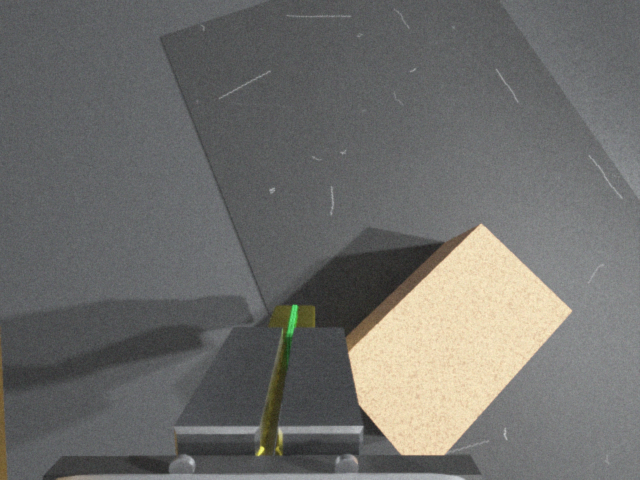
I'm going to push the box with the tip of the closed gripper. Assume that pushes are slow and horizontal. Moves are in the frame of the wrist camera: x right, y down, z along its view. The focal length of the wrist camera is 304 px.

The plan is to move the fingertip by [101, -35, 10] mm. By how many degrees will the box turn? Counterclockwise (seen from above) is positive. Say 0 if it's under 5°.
-15

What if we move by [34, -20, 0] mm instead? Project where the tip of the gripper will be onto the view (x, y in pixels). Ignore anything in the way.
[361, 280]
